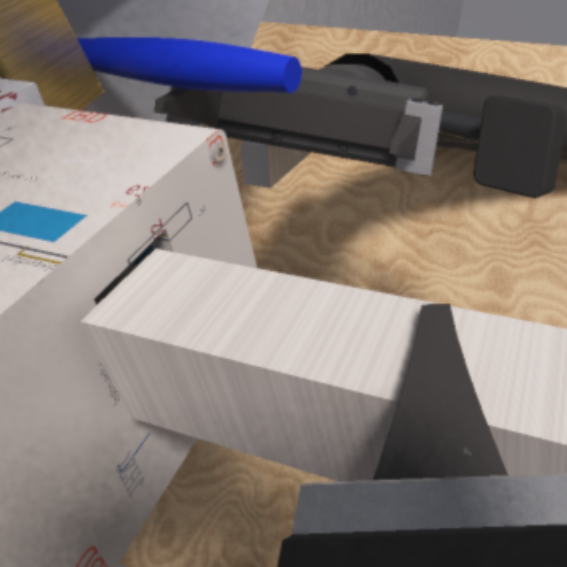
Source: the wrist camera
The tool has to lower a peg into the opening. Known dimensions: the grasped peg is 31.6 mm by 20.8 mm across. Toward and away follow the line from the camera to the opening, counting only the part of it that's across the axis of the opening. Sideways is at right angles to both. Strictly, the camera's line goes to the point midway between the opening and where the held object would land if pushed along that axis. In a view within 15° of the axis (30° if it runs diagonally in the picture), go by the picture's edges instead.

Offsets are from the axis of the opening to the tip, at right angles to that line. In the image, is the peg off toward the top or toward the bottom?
Bottom
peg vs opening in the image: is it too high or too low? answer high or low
low
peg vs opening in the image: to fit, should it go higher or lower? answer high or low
high
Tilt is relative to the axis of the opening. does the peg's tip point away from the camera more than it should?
yes
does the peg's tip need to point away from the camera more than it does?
no
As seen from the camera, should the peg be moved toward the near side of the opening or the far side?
far
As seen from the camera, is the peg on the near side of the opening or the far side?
near
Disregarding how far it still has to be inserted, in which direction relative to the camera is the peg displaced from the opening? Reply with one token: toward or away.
toward
